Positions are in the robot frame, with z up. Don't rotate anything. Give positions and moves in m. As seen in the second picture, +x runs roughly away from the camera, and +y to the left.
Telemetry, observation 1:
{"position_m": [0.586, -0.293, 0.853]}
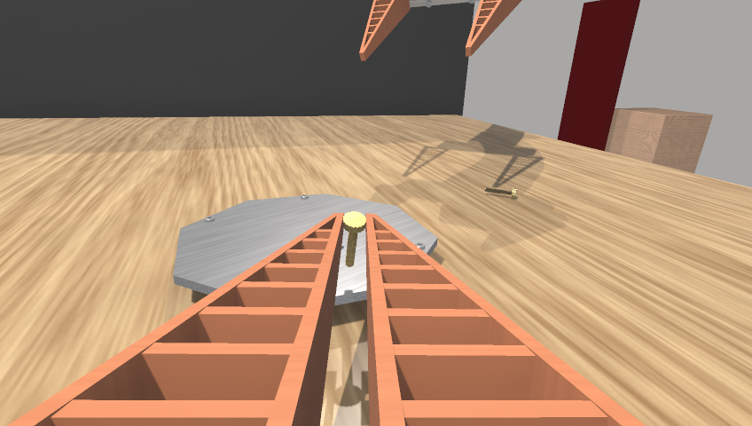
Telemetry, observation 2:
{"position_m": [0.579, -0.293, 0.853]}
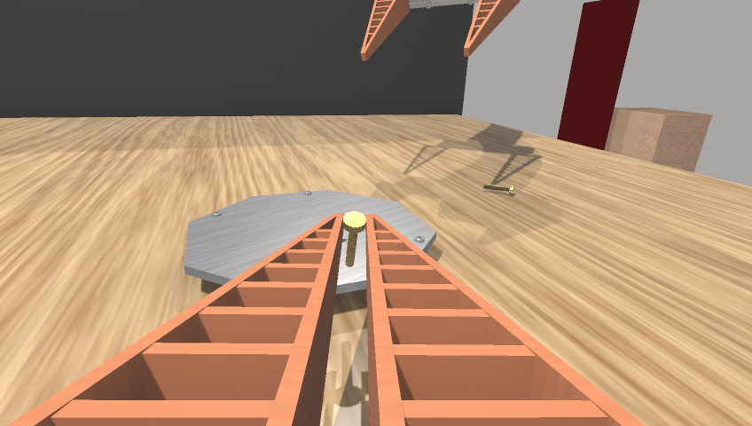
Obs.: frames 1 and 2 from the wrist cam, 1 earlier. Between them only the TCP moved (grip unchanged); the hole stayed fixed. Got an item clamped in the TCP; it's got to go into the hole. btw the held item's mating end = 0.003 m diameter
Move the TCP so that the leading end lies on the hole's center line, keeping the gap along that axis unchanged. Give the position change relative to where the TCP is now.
[0.034, 0.004, 0.000]
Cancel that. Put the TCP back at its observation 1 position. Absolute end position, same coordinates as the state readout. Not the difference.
[0.586, -0.293, 0.853]
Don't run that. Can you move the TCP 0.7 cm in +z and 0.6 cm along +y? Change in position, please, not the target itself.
[0.000, 0.006, 0.007]
